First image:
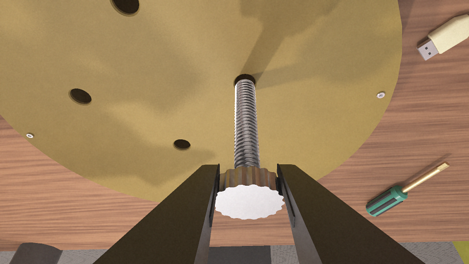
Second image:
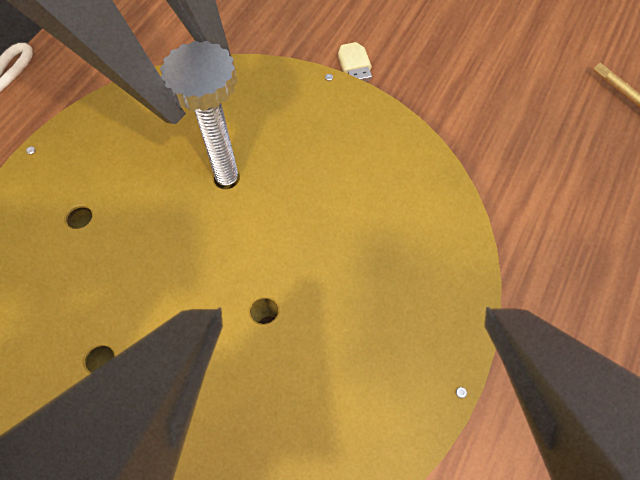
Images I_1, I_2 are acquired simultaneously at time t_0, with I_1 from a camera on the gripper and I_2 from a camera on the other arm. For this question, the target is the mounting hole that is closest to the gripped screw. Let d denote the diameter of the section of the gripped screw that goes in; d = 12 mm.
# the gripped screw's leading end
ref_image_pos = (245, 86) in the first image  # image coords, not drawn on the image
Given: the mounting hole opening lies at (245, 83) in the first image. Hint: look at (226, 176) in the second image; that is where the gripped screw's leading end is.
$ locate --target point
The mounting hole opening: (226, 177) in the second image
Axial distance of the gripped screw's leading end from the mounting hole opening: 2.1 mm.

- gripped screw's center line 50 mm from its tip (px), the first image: (246, 151)
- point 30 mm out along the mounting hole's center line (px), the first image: (245, 118)
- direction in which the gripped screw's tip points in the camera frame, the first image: [0.01, -0.73, 0.68]
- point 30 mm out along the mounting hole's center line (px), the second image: (216, 142)
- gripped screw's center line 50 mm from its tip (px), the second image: (209, 112)
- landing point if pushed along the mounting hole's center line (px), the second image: (227, 178)
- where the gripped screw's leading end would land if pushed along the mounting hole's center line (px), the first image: (244, 84)
